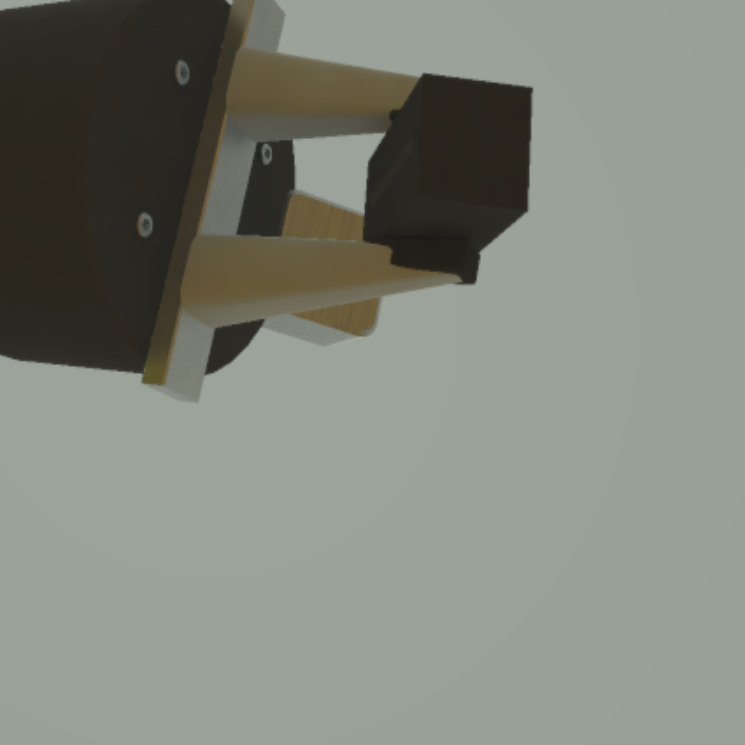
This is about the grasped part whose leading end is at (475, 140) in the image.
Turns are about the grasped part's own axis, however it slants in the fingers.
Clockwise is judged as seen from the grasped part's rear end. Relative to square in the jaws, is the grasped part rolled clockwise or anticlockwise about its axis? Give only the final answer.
Clockwise
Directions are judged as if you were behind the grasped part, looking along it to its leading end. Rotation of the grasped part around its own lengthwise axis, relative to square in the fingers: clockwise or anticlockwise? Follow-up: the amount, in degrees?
6.6° clockwise
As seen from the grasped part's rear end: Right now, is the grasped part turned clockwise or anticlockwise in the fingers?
Clockwise
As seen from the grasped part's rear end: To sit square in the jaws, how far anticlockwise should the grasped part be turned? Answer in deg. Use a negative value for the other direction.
+6.6
